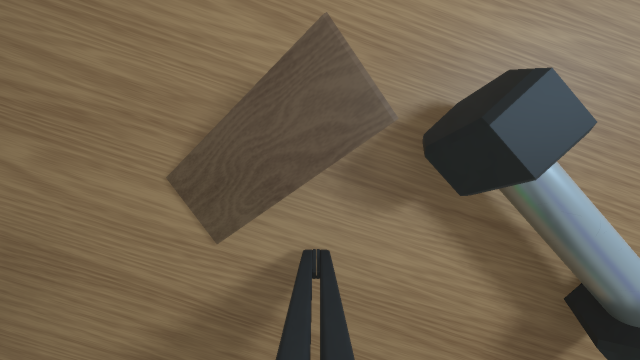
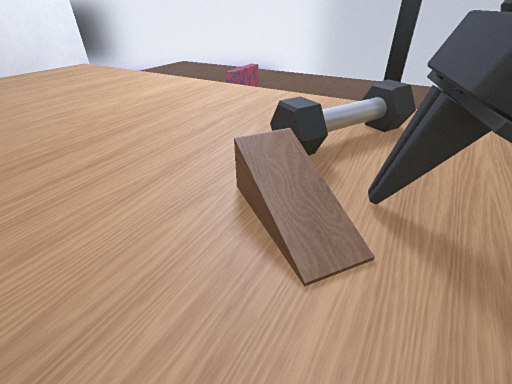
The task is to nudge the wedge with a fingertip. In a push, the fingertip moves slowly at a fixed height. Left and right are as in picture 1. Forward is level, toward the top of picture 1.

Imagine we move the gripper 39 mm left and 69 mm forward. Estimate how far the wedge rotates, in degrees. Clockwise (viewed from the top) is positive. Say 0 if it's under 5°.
46
